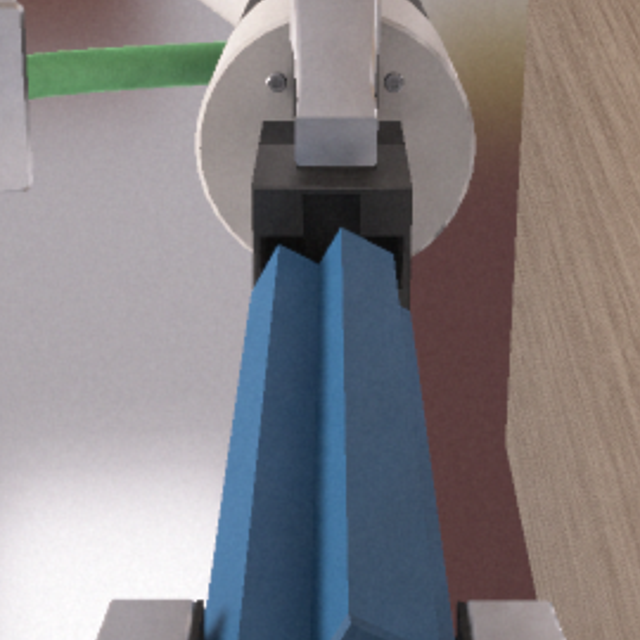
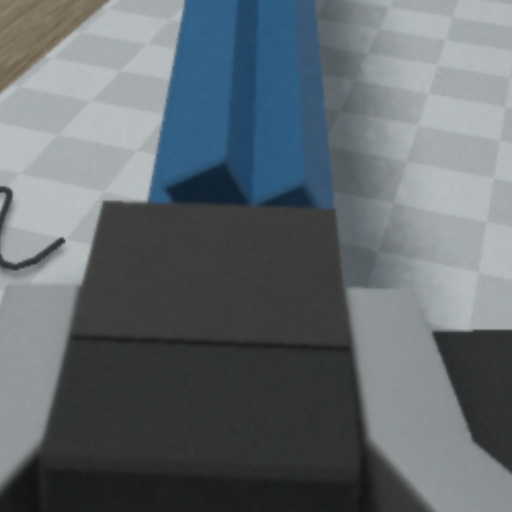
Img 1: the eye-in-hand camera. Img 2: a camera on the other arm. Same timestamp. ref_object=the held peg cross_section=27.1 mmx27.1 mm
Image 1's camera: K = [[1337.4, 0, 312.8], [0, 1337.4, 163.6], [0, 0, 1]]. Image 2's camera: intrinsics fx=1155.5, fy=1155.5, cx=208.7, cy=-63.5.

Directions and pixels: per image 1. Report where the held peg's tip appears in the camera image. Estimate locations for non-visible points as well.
(330, 300)

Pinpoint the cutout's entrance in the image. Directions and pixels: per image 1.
(331, 262)

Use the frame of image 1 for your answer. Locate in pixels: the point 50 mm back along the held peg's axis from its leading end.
(330, 438)

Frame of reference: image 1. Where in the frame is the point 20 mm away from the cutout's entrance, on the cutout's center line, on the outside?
(331, 305)

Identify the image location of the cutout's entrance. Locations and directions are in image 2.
(217, 300)

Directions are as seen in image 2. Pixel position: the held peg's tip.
(236, 245)

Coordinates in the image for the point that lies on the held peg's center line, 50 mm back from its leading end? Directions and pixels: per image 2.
(244, 89)

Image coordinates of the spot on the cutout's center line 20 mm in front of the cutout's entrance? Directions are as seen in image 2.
(223, 218)

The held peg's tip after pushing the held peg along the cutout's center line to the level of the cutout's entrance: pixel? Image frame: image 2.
(234, 300)

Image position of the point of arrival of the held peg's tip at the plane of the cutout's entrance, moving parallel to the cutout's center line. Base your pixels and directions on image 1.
(330, 273)

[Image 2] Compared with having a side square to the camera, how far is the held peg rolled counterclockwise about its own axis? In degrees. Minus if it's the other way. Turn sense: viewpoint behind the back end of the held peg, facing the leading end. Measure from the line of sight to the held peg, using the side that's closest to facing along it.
-30

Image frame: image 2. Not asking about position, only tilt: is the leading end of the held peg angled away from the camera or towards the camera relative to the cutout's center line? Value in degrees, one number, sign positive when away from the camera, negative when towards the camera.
0

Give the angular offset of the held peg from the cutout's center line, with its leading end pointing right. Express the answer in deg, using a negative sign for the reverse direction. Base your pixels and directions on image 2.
0

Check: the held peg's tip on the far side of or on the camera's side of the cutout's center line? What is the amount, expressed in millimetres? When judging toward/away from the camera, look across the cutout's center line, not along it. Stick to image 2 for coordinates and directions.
camera's side, 0.2 mm

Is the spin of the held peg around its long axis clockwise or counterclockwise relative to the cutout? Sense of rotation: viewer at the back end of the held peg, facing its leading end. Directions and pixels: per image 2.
clockwise

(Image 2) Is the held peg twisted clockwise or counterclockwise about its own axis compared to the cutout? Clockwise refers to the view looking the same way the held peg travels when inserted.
clockwise

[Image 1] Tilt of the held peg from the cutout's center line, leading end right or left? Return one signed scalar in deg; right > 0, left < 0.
0
